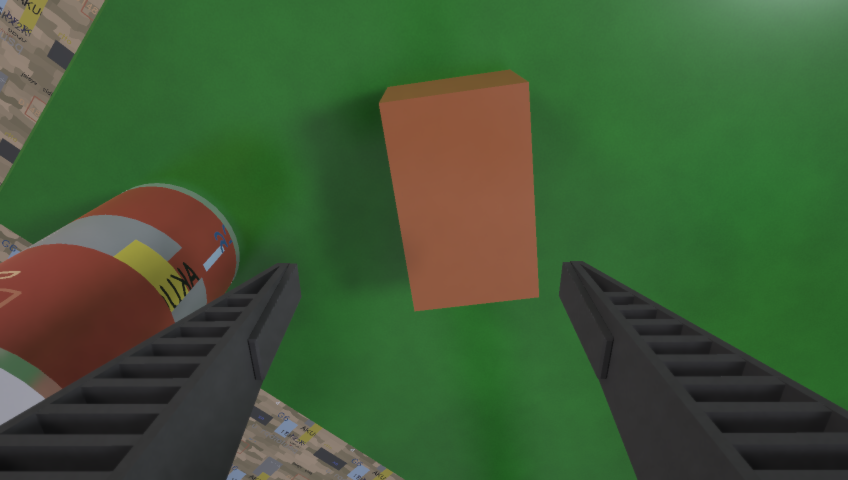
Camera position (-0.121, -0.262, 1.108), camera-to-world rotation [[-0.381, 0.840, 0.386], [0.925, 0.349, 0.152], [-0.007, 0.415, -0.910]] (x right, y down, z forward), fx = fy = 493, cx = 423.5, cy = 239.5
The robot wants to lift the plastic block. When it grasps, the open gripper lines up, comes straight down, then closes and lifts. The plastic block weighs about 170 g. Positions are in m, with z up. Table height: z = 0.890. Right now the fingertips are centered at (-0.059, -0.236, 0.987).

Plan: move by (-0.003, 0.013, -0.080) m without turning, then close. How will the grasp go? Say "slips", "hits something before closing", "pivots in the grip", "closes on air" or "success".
success
